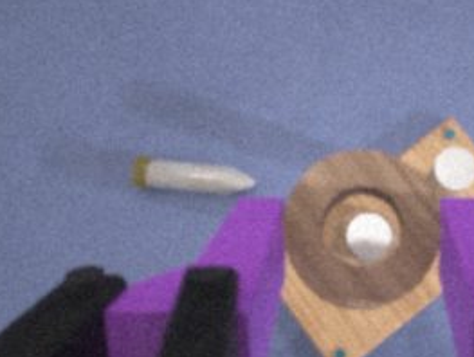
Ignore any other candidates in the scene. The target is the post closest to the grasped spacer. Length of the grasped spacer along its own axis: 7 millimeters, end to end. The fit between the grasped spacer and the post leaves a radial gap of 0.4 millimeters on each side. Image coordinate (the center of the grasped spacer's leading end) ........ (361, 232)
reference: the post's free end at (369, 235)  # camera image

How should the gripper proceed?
Tilt the grasped spacer's back end 6.9 deg down in the image, pivoting on its lower end. Shift the grasped spacer 2.1 mm right and 4.6 mm up in the image. Then guide it straight on.
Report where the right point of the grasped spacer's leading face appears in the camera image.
(437, 232)
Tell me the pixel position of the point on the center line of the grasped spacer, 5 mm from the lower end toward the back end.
(362, 227)
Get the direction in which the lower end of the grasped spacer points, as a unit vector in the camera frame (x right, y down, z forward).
[0.00, 0.33, 0.95]
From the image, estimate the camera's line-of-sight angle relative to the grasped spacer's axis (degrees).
10.6 deg
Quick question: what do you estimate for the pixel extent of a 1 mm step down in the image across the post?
3.4
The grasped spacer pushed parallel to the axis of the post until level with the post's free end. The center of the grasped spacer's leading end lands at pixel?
(361, 251)
